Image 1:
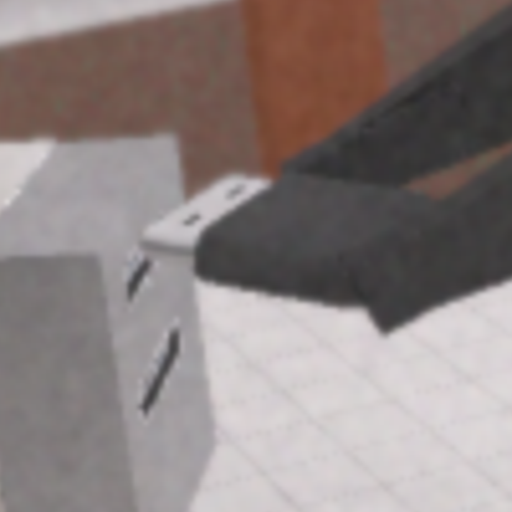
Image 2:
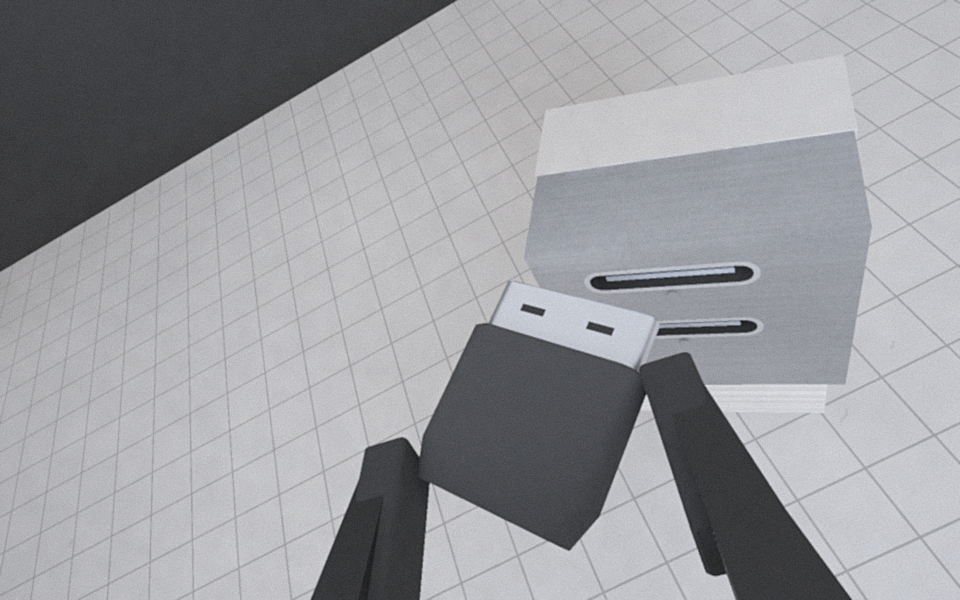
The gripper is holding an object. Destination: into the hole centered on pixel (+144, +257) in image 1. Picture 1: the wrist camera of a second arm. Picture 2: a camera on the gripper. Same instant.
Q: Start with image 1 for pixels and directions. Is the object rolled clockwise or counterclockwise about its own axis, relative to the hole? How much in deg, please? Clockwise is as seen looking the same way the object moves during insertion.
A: 0.0°
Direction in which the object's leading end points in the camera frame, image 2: [0.42, -0.87, 0.27]
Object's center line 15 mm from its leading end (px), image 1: (282, 232)
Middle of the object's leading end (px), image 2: (579, 301)
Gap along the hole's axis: 10.5 mm
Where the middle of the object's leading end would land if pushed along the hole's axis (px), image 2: (584, 250)
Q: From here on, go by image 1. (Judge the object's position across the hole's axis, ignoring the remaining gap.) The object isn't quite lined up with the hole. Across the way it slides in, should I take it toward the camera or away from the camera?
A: away
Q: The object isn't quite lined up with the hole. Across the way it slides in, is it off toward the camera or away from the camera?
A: toward
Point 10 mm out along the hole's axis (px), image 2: (666, 327)
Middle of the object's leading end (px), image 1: (188, 216)
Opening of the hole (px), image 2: (667, 278)
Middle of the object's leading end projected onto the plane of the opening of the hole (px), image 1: (116, 220)
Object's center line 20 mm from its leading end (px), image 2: (531, 413)
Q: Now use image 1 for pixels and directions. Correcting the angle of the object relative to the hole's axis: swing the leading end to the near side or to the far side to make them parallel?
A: Near side
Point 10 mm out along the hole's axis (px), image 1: (210, 254)
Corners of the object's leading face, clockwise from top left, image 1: (138, 232), (233, 172), (234, 201), (139, 262)
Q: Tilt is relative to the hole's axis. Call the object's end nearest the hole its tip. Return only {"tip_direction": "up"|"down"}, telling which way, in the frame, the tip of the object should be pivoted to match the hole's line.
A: {"tip_direction": "down"}
